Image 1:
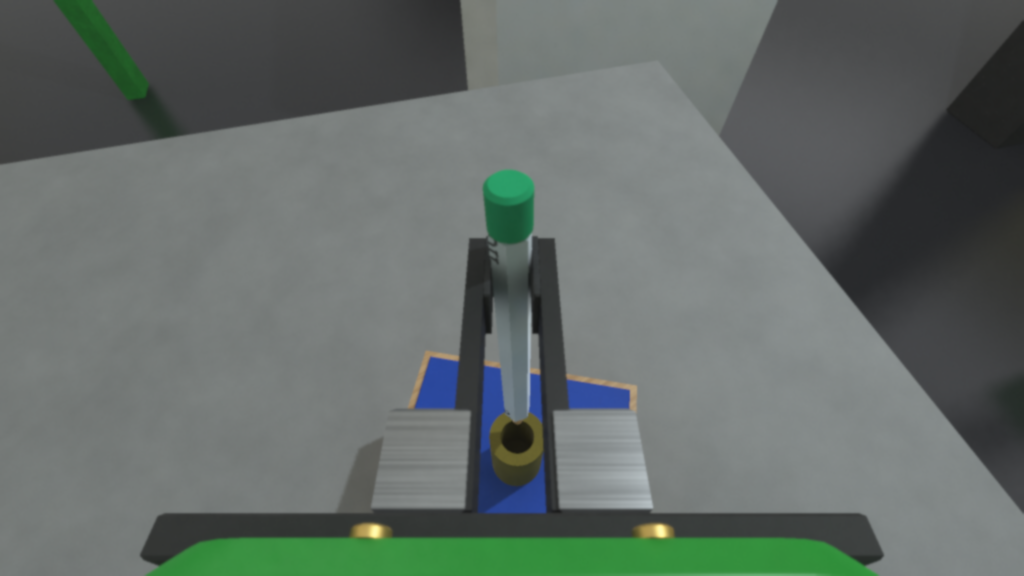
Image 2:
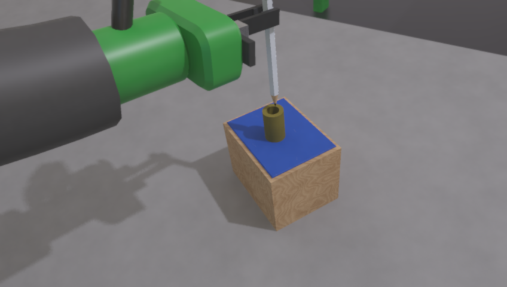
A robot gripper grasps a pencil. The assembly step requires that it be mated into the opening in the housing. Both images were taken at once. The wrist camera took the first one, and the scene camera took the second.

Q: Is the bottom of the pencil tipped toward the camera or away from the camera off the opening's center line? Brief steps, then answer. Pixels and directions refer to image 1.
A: If it were straight, the pencil would be seen about 18° from end-on
It's seen about 20° from end-on
Its top leans 20 - 18 = 2° away from the camera, so its bottom points toward the camera
Final answer: toward

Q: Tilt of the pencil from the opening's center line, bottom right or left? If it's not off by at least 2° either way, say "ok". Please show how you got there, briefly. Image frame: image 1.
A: Bottom at [517, 424]
50 mm back along its center line: [515, 367]
If it were straight, that would be at [519, 372]
The difference has a component of 4.1 px left
At about 3.17 px/mm, that's 4.1 / 3.17 = 1.3 mm
Its top leans asin(1.3 / 50) = 1° that way, so its bottom points right
Final answer: ok

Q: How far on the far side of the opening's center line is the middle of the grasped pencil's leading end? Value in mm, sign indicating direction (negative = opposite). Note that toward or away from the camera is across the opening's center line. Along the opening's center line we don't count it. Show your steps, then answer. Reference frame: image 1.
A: Image 1: bottom at [517, 424], opening at [517, 436]
Image 2: bottom at [275, 105], opening at [272, 110]
Let g be the gap along the axis, d the offset away from image 1's camera, and s the offset to the right in image 1
s ≈ 0.1 mm
In image 1 it looks 4.7 mm out along the axis: 0.29 g + 0.96 d = 4.7
In image 2 it looks 4.5 mm out along the axis: 0.78 g + 0.36 d - 0.51 s = 4.5
Solving: g = 4.2 mm, d = 3.6 mm
Final answer: 3.6

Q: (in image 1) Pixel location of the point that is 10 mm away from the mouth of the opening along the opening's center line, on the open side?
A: [517, 428]

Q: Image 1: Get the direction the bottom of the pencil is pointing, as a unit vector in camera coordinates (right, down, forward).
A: [0.02, 0.59, 0.81]

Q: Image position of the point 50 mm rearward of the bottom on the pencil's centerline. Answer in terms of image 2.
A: [272, 63]

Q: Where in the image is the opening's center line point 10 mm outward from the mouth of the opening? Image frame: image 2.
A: [272, 102]

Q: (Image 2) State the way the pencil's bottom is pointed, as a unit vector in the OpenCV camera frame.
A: [0.10, 0.75, 0.65]

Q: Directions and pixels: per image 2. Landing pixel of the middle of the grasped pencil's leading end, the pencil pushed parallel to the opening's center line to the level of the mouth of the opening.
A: [275, 108]

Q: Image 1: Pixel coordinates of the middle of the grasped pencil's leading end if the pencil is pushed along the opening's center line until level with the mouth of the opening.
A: [517, 427]
